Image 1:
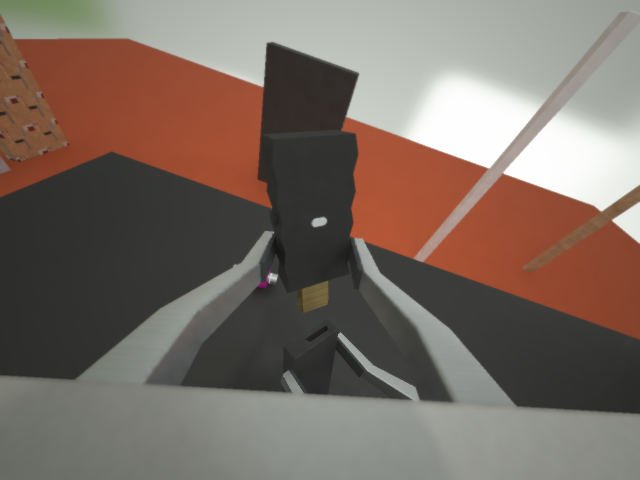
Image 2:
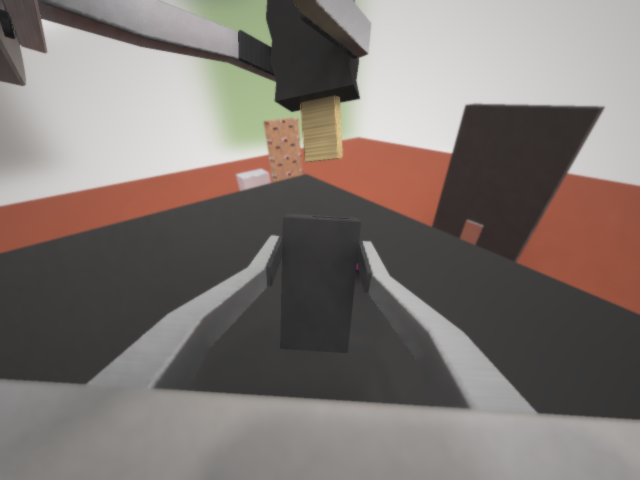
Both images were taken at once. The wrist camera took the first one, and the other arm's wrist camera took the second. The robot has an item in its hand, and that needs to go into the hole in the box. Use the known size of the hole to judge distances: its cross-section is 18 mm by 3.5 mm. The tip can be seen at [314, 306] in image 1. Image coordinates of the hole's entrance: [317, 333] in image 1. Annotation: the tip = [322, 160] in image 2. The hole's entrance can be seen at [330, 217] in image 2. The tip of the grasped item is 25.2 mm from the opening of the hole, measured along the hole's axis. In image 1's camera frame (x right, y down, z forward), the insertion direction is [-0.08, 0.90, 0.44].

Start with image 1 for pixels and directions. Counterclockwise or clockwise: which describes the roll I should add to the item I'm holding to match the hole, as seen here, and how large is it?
Counterclockwise, 17.5°.
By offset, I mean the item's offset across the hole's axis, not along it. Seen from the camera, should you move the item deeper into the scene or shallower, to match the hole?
Deeper
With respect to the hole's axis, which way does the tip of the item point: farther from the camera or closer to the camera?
farther
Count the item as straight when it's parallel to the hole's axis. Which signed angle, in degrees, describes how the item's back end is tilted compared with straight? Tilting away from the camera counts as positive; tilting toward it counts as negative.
-5.4°
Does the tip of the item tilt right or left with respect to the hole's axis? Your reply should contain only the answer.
right
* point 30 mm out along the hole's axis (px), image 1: [322, 295]
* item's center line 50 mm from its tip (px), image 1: [312, 226]
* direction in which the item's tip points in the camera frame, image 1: [0.01, 0.86, 0.52]
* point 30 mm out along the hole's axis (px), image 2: [335, 149]
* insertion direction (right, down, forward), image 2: [-0.06, 0.97, 0.23]
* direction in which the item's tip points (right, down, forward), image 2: [0.07, 0.97, 0.23]
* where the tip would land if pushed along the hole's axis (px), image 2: [318, 217]
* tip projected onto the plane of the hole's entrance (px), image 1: [311, 338]
